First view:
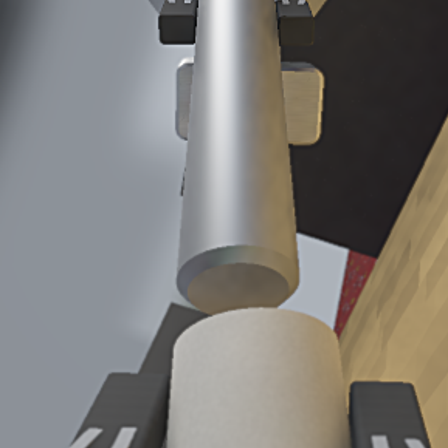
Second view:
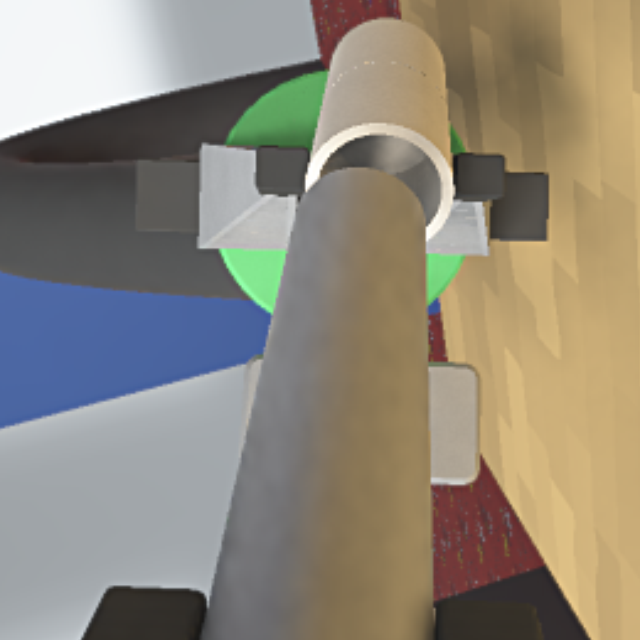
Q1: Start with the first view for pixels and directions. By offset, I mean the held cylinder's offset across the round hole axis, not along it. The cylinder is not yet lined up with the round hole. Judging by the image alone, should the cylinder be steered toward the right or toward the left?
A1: Toward the right
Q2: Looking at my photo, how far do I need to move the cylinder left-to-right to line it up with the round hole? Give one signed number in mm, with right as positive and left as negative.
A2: +3 mm
